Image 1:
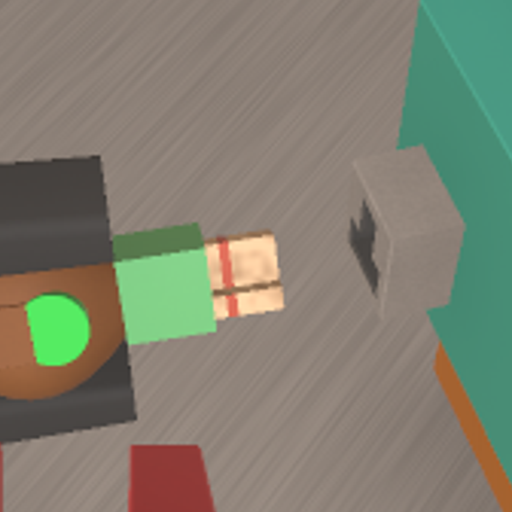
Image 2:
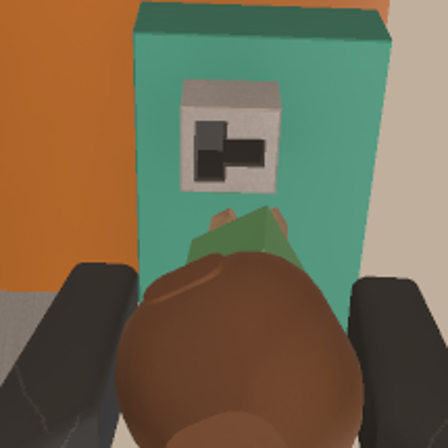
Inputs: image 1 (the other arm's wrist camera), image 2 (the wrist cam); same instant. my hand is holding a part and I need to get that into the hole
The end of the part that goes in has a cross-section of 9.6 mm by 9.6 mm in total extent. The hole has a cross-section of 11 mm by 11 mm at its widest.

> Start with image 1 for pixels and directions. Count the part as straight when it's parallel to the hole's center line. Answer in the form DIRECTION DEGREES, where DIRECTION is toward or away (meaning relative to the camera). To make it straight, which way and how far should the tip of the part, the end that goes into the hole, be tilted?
away 10
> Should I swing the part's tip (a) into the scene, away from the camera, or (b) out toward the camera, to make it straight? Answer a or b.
a
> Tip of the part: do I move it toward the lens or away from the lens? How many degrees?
Away from the lens, 10°
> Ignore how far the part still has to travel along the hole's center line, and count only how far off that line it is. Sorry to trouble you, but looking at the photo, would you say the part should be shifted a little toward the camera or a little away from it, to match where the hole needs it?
away
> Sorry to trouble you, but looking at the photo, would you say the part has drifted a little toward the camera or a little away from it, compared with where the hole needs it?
toward
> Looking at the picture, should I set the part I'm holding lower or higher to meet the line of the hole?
higher
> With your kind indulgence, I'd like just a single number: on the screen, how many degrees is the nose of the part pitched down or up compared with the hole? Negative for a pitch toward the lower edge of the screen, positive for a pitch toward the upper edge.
-3°
